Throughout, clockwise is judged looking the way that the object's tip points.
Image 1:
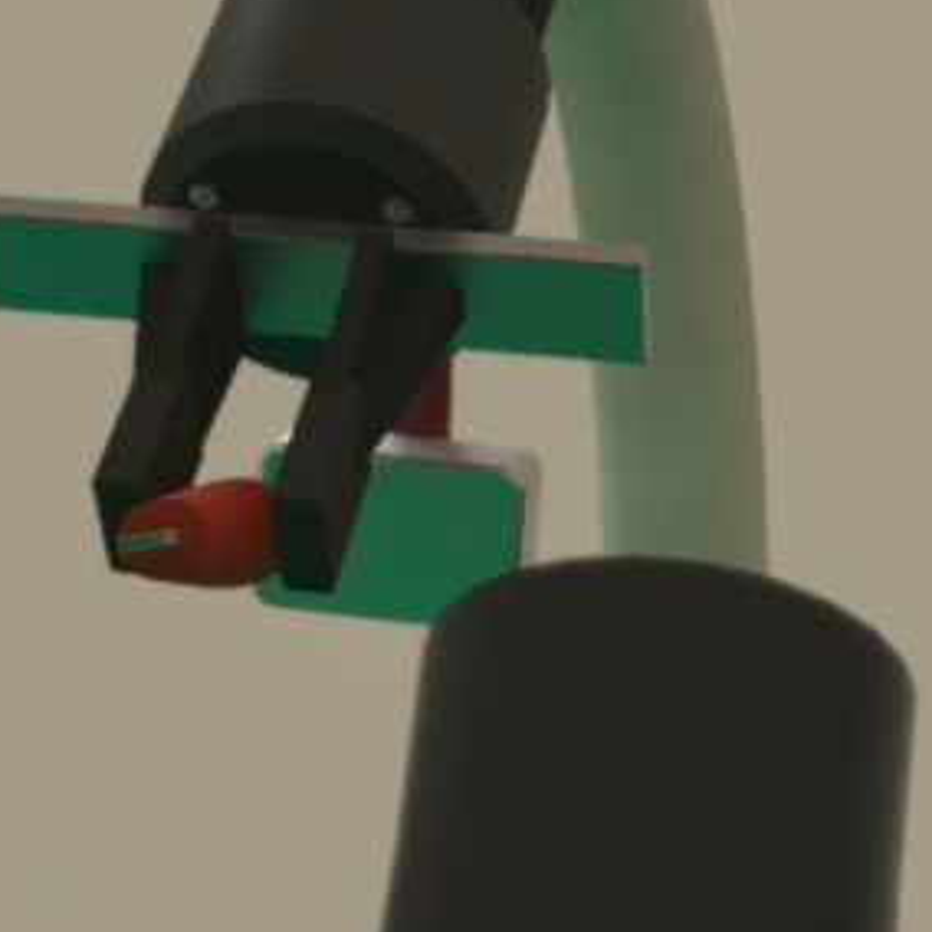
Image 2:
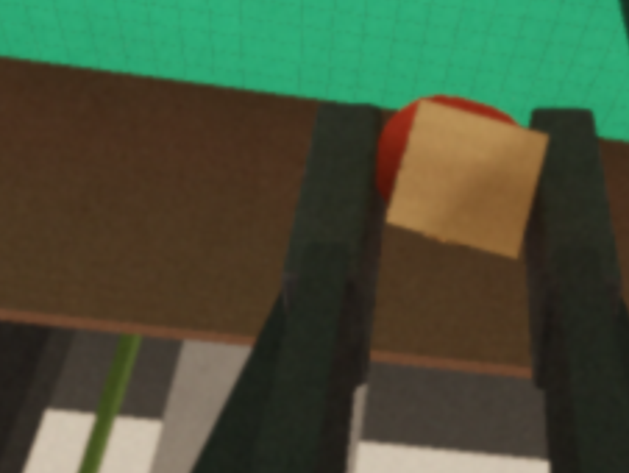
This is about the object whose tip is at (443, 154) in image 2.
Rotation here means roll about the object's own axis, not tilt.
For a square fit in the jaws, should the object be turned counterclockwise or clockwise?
counterclockwise
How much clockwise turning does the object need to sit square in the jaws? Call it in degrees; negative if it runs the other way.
-14.5
